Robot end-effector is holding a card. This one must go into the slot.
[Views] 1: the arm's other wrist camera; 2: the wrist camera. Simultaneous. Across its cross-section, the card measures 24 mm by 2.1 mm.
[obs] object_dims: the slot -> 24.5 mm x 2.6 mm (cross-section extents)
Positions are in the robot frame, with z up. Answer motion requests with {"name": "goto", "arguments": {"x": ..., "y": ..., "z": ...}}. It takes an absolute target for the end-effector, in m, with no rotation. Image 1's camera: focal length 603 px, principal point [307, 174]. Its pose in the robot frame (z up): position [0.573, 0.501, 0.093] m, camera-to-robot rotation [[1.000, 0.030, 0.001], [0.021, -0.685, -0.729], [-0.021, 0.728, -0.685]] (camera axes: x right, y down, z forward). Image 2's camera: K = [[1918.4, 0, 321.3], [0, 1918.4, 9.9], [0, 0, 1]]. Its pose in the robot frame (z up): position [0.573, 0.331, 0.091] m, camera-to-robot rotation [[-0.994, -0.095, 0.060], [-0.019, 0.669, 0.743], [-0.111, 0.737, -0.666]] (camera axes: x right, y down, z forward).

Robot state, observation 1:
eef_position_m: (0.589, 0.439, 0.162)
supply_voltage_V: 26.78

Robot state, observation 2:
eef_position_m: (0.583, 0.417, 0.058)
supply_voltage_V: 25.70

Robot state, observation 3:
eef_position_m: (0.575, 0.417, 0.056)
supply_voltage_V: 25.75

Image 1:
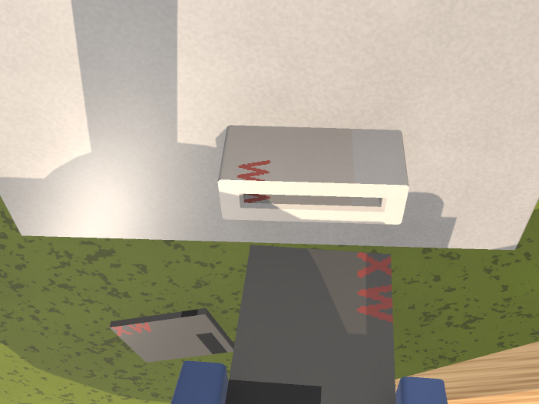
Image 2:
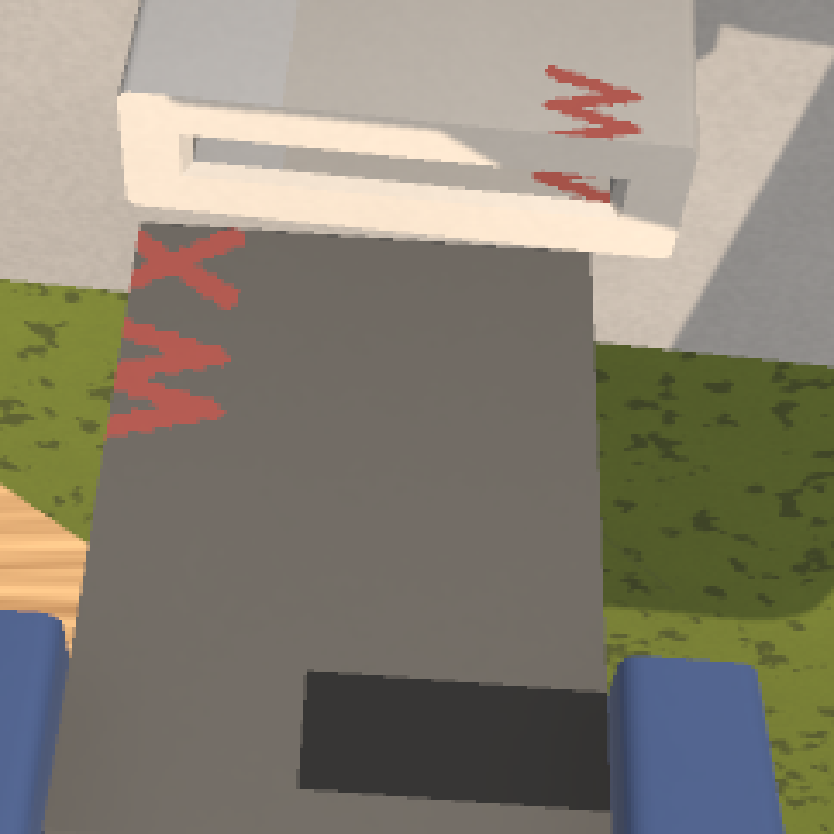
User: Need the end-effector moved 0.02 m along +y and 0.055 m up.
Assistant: {"name": "goto", "arguments": {"x": 0.575, "y": 0.437, "z": 0.111}}
